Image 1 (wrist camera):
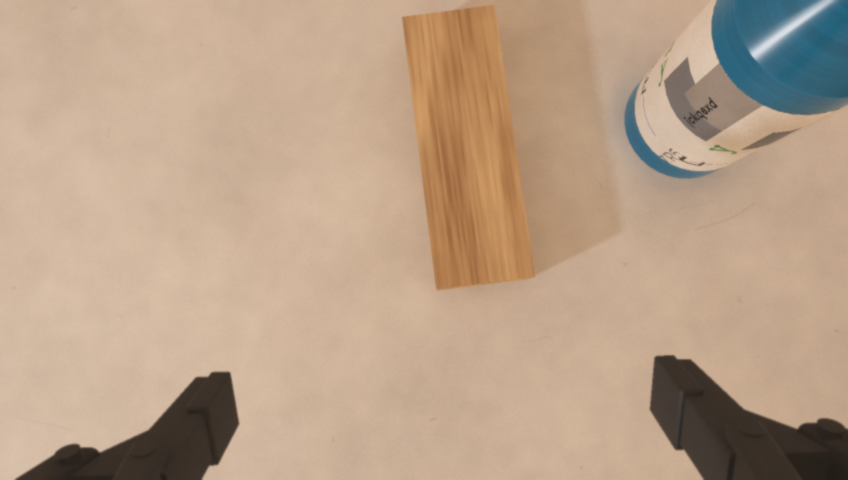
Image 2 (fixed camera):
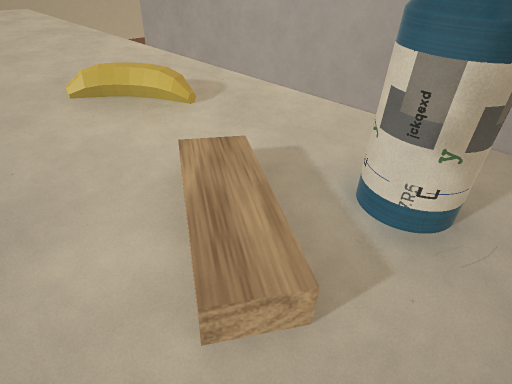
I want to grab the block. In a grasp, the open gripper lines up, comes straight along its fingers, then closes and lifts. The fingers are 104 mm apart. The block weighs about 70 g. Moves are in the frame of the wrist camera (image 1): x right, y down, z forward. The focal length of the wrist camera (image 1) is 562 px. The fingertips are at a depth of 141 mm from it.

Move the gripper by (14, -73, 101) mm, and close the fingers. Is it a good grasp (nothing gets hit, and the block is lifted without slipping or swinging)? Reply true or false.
false

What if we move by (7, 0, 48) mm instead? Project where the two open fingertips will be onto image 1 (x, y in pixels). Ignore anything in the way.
(304, 357) and (613, 346)

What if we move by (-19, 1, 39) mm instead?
(216, 366) and (540, 354)

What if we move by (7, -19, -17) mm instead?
(240, 335) and (714, 317)

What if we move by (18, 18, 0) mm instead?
(306, 469) and (722, 456)

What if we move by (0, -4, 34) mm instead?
(271, 354) and (606, 342)

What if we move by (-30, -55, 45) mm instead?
(191, 194) and (505, 181)
